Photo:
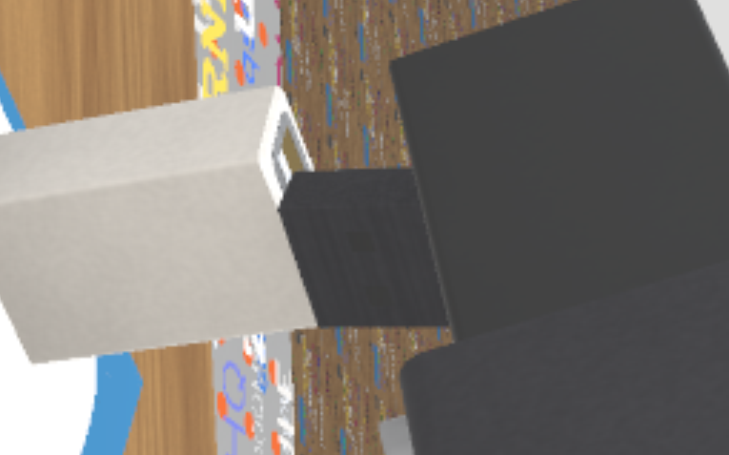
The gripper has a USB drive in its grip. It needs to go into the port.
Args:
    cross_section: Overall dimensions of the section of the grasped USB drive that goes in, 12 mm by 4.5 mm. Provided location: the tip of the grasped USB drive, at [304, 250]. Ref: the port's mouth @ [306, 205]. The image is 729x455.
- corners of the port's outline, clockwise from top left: [286, 123], [334, 245], [325, 285], [276, 162]
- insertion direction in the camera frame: [-0.90, 0.15, 0.41]
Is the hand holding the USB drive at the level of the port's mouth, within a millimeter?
yes
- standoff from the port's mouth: 0.7 mm
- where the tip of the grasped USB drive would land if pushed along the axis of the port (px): [296, 251]
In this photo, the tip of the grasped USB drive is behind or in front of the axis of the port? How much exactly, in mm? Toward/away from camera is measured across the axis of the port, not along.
4.2 mm in front
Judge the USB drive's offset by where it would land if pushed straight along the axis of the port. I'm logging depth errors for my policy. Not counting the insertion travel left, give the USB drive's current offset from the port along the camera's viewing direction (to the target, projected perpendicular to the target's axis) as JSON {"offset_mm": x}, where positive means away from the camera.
{"offset_mm": -4.2}
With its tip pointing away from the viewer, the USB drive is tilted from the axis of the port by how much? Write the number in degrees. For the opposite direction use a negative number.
4
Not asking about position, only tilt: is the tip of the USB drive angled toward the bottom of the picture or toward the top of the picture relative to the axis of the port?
up
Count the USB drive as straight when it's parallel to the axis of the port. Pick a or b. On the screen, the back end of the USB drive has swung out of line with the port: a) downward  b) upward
a
